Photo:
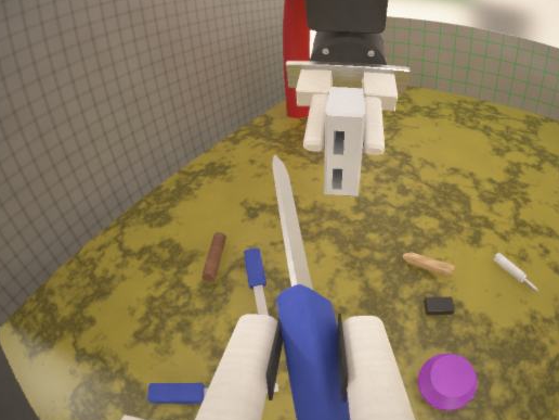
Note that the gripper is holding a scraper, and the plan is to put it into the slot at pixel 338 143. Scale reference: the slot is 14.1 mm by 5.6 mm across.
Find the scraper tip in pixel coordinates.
(278, 159)

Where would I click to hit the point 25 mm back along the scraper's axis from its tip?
(285, 195)

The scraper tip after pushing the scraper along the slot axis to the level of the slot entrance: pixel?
(287, 139)

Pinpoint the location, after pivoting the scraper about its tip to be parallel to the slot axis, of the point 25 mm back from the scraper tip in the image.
(266, 190)

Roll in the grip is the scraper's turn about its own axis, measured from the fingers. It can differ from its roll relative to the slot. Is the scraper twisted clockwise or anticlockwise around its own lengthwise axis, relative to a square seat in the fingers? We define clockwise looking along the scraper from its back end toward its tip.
Anticlockwise

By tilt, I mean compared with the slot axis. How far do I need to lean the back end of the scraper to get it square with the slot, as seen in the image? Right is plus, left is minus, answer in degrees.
-19°

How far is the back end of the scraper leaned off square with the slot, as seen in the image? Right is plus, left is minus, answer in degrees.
19°

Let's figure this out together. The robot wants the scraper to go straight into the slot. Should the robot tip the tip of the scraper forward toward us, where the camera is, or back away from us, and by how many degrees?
Back away from us, 3 degrees.

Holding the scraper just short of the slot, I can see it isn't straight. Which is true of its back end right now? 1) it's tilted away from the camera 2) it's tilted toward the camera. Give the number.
1

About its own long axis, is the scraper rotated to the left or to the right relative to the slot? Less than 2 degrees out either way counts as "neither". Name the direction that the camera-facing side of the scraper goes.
Left

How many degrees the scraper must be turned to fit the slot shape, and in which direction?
31° clockwise
